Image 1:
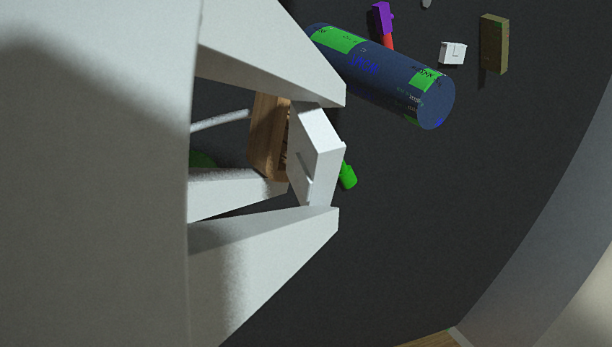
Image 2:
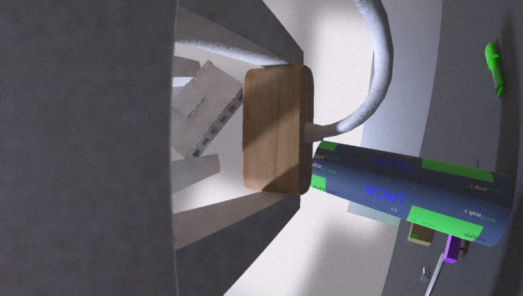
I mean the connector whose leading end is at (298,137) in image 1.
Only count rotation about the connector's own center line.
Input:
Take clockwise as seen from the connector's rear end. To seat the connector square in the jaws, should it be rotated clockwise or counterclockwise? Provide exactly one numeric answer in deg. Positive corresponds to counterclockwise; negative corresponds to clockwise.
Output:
-24

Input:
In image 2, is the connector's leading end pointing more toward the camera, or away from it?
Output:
Toward

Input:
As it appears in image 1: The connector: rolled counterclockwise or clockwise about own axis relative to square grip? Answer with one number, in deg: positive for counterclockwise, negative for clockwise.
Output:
24

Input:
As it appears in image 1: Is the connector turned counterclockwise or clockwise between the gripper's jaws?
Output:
Counterclockwise
